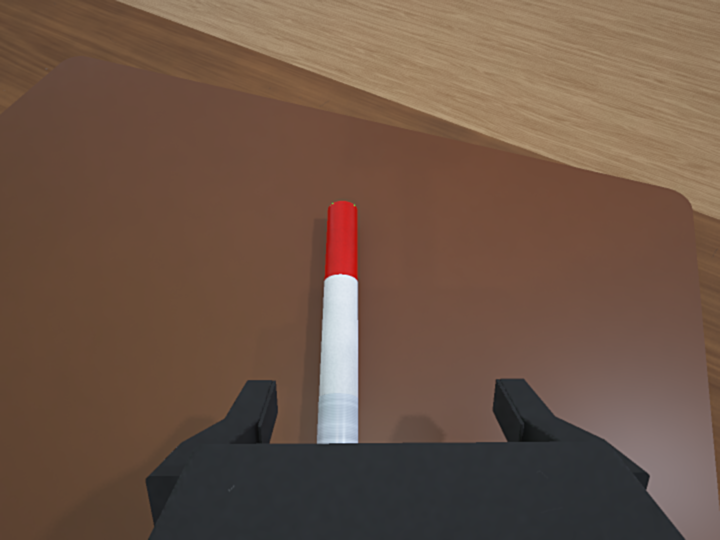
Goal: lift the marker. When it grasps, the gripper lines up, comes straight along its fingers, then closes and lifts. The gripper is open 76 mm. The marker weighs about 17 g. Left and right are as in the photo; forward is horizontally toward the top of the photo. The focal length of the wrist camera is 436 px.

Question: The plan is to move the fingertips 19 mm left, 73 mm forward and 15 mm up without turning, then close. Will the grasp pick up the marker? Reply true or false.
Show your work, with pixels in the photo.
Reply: Open fingertips: [243, 206] and [428, 205]
Their height above the table: 51 mm
Way in: clear.
Between the pads: nothing. They close 40 mm to the side of it.
Answer: false
